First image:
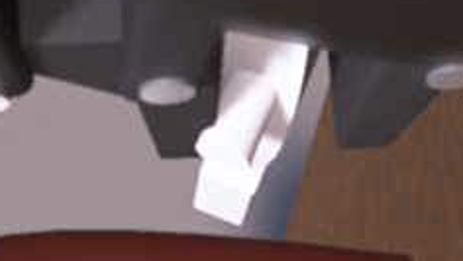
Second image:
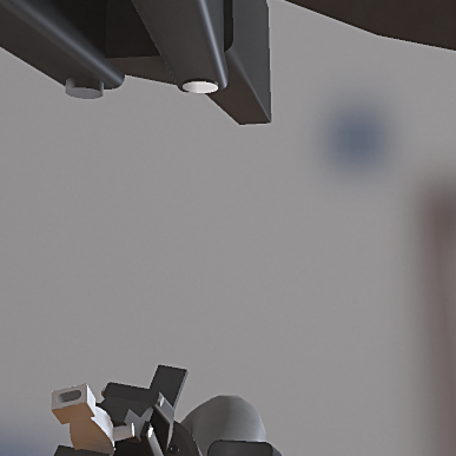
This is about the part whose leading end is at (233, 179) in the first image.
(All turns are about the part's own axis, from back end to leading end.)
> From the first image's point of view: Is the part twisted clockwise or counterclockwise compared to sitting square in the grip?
Clockwise
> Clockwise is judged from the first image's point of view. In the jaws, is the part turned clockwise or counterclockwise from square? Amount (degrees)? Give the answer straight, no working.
Clockwise, 26°
